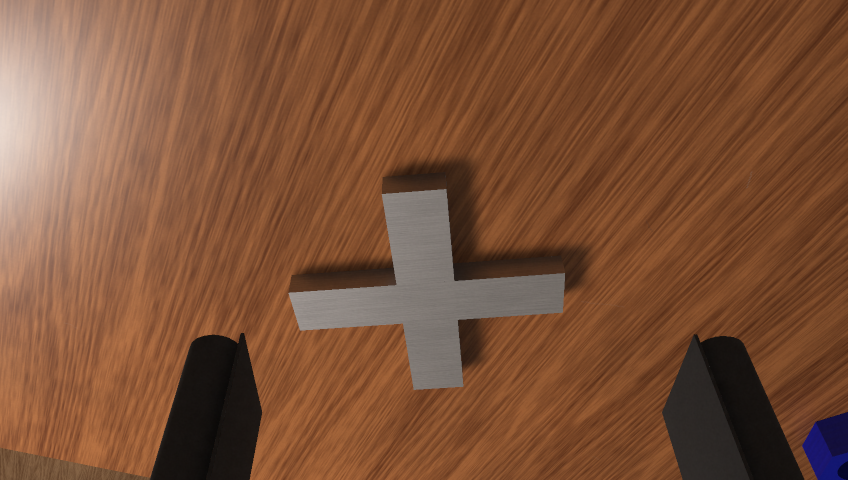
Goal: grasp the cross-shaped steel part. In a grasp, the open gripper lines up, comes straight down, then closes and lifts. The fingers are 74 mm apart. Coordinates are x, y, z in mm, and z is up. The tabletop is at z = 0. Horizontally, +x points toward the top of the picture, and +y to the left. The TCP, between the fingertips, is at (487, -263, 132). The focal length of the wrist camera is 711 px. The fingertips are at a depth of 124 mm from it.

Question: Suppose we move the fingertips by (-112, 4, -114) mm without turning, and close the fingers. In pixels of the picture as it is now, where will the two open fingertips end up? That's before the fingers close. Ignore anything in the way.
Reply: (336, 318) and (521, 319)

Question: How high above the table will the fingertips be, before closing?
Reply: 18 mm

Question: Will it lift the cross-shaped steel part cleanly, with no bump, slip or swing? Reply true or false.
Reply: false

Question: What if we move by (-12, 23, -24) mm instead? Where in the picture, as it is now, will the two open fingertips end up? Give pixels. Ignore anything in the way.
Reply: (172, 320) and (523, 321)

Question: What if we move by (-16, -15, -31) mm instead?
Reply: (358, 306) and (689, 307)

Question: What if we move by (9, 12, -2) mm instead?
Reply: (178, 333) and (618, 334)

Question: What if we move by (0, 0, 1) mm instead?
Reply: (252, 380) and (678, 381)

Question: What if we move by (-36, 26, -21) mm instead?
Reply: (182, 400) and (504, 400)
